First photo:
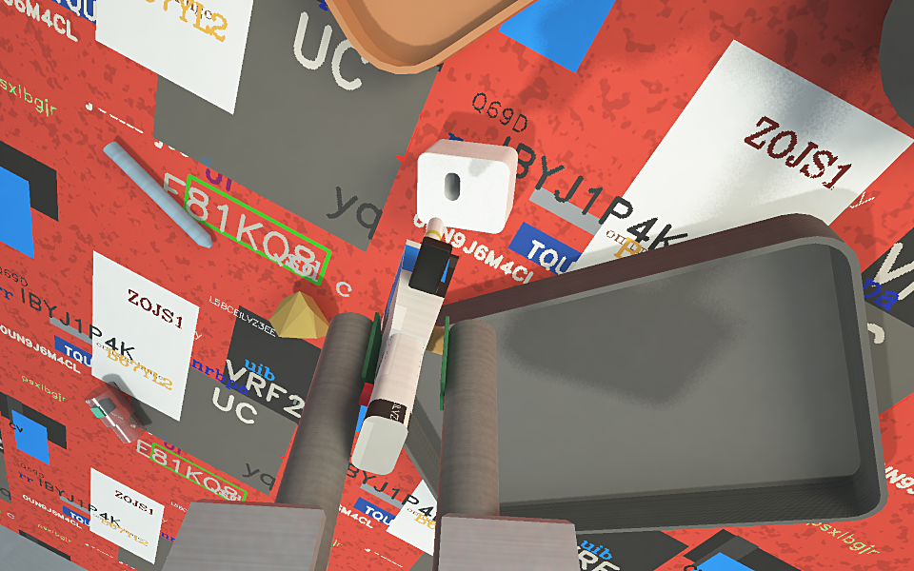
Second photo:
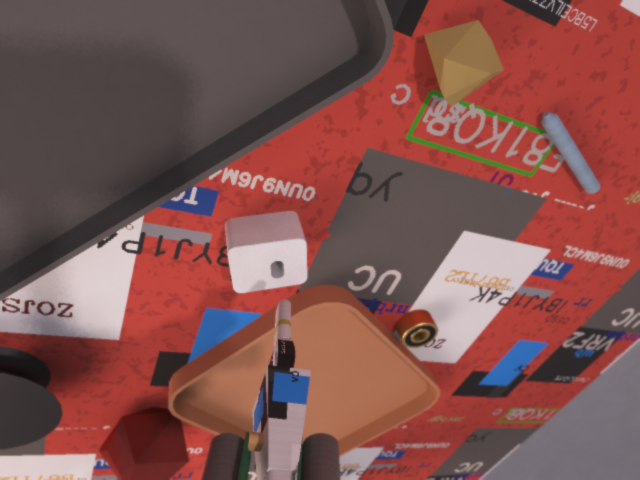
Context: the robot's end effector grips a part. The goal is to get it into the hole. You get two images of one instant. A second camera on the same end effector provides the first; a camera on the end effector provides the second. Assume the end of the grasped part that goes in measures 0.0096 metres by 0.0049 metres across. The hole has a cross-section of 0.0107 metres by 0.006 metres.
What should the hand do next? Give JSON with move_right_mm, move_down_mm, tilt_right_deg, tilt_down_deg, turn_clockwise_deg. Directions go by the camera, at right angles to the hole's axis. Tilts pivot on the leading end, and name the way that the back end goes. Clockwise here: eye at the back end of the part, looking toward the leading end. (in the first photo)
{"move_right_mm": -1.1, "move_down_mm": -5.3, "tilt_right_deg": -10, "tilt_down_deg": -2, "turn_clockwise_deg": -16}
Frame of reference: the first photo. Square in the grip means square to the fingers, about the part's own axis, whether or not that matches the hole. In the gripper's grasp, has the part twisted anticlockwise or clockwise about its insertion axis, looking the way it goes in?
Clockwise
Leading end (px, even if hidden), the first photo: (434, 229)
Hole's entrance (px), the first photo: (452, 186)
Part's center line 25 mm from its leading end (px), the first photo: (424, 268)
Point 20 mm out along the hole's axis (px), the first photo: (436, 205)
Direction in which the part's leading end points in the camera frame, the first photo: [0.07, -0.52, 0.85]
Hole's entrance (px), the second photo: (277, 269)
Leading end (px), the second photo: (283, 307)
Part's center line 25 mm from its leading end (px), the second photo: (281, 361)
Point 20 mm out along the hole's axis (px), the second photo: (284, 302)
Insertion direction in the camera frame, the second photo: [-0.22, -0.62, 0.75]
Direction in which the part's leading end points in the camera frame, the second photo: [-0.04, -0.62, 0.78]
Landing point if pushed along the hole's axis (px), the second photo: (273, 261)
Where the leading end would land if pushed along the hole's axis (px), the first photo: (455, 201)
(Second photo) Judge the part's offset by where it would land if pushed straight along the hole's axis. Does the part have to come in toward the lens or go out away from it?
out
